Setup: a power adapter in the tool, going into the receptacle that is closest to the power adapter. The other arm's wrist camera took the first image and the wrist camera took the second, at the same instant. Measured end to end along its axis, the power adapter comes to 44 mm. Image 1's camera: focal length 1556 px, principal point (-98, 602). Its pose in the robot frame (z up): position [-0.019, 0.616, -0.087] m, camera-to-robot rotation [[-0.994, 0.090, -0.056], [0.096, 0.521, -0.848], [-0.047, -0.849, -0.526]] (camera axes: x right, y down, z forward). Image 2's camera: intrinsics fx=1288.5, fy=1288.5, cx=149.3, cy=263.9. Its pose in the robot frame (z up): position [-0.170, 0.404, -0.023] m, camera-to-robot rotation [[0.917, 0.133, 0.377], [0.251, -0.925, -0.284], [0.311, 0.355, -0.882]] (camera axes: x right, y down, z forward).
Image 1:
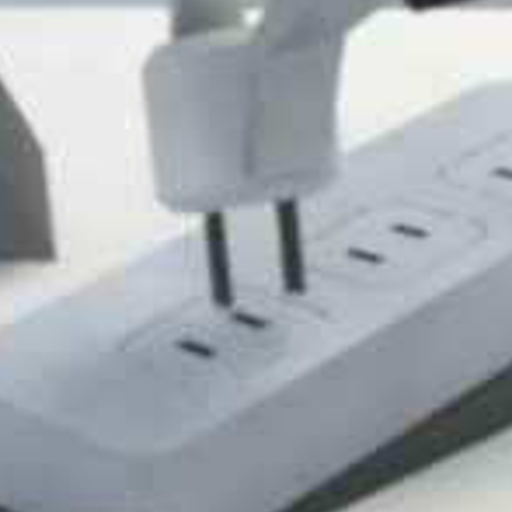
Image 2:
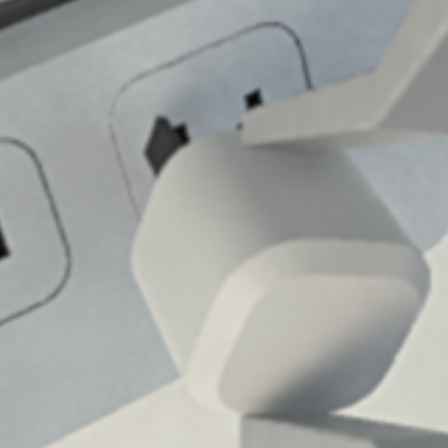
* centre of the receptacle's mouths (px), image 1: (222, 334)
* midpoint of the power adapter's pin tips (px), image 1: (259, 300)
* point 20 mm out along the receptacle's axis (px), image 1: (219, 224)
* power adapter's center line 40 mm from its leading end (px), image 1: (233, 55)
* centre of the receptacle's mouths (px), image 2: (220, 132)
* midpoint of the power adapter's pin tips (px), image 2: (195, 137)
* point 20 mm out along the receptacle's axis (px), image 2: (292, 165)
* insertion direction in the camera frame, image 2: [-0.43, -0.30, 0.85]
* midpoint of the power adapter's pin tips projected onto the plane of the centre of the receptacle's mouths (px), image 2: (180, 129)
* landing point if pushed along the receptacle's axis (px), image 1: (260, 325)

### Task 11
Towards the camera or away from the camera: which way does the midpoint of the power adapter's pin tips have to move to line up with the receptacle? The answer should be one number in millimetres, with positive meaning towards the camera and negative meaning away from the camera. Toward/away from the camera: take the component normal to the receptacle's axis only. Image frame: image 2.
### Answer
-6

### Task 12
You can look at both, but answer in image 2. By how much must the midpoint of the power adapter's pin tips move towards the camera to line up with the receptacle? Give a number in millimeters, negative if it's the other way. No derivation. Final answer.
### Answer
-6

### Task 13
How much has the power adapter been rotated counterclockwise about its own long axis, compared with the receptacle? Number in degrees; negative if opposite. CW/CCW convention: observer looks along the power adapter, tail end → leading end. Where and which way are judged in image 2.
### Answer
-27

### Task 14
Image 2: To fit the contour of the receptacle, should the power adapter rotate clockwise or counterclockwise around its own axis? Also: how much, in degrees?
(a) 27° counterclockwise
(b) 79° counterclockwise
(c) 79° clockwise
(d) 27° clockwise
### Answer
a

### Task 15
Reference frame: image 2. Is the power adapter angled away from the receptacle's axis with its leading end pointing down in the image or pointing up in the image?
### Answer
up

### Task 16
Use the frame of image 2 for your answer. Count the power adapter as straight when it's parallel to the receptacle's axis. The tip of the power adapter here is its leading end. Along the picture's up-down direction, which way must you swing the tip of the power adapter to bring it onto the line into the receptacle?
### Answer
Downward

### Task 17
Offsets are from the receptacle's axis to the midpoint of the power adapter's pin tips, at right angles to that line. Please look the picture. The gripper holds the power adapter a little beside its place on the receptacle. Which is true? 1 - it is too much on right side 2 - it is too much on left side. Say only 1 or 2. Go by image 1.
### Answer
1

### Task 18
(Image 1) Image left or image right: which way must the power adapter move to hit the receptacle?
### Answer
Image left
